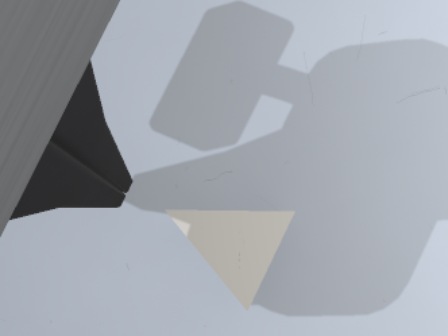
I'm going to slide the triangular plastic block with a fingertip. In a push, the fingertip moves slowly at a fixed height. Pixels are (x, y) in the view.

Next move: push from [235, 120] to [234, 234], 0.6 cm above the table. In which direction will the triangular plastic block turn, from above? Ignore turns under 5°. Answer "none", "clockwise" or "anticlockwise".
none
